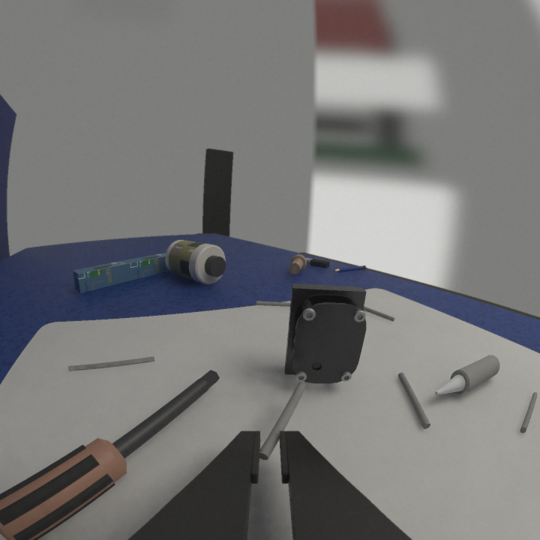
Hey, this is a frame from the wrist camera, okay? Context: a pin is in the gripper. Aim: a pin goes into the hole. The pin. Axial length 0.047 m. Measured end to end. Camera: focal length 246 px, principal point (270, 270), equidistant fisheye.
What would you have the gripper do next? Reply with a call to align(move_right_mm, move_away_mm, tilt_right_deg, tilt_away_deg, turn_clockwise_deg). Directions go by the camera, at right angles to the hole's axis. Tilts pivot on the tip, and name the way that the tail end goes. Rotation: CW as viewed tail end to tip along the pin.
align(8.9, 0.0, 19, 7, 0)

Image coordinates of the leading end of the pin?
(302, 385)

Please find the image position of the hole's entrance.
(316, 366)

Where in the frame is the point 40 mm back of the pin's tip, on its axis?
(270, 443)

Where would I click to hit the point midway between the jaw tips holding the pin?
(270, 435)

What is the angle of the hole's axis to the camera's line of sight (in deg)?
37°

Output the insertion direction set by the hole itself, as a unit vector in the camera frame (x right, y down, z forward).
[0.04, -0.23, 0.97]

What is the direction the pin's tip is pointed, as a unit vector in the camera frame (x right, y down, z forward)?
[0.38, -0.16, 0.91]

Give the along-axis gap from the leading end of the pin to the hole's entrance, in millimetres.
13 mm

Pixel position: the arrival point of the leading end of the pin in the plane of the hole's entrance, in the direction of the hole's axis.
(300, 369)

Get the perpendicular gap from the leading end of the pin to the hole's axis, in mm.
9 mm
